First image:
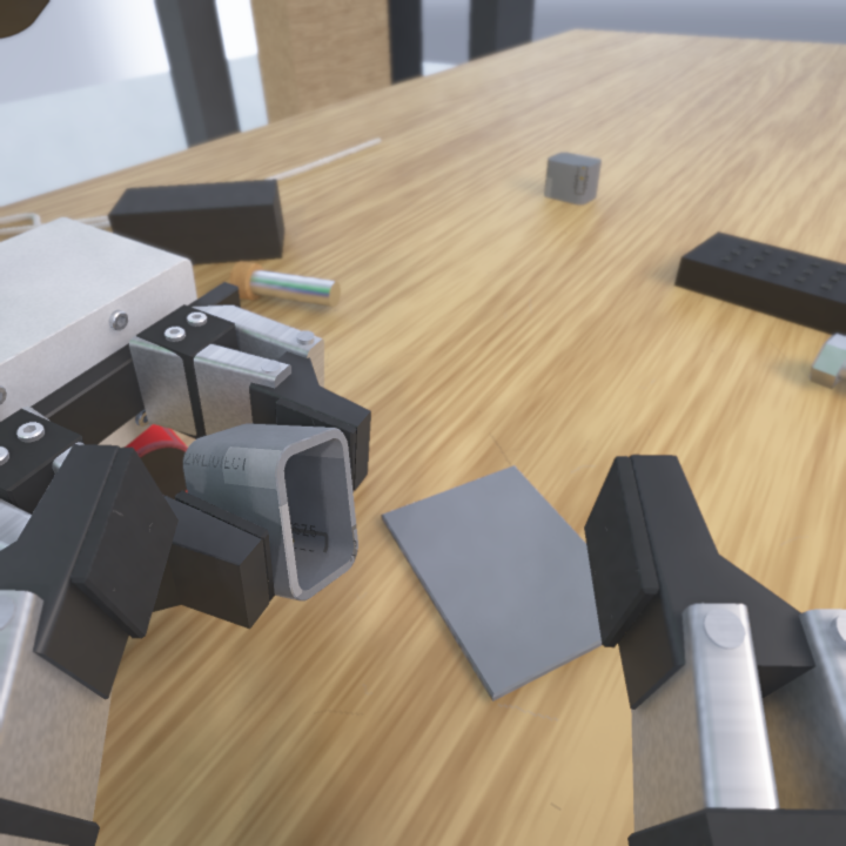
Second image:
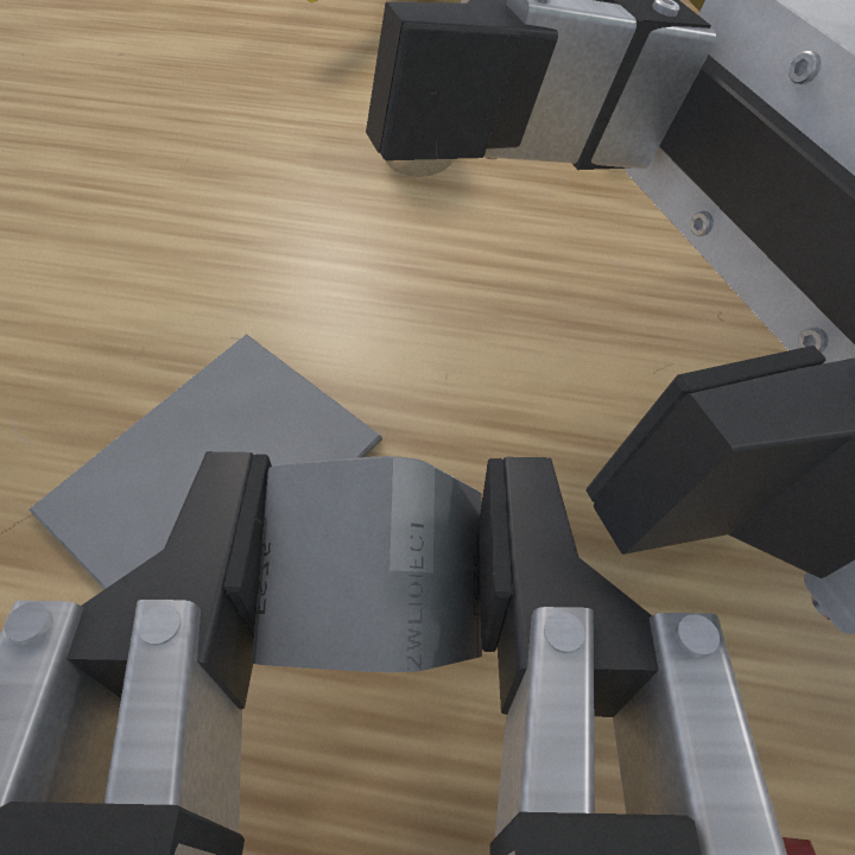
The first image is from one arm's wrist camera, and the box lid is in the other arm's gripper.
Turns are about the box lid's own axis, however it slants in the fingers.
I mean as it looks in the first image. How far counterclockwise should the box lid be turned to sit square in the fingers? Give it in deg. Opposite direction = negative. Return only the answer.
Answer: +22
